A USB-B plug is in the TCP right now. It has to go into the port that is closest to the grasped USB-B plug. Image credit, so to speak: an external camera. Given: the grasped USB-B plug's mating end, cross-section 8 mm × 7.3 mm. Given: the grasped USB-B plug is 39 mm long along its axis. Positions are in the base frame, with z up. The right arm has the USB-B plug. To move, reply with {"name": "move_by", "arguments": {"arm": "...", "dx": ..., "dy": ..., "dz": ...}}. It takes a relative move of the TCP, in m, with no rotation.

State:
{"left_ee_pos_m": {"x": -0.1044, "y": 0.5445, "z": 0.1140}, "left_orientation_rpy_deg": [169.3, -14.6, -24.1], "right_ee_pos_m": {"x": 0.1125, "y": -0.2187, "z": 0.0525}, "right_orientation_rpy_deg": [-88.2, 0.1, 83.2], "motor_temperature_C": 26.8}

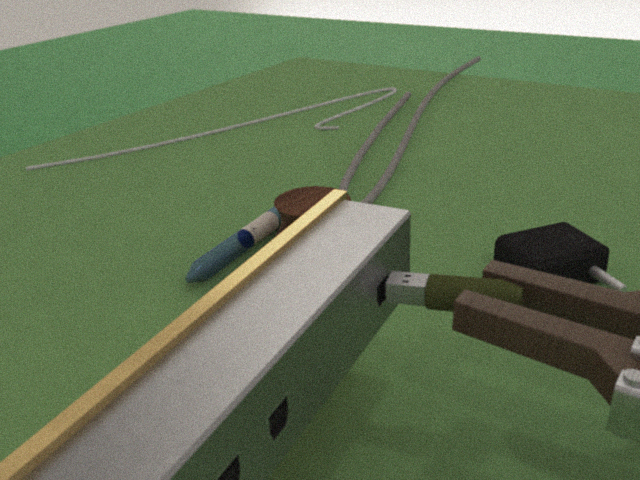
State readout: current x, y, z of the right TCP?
{"x": 0.1125, "y": -0.2187, "z": 0.0525}

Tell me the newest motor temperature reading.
26.8 C
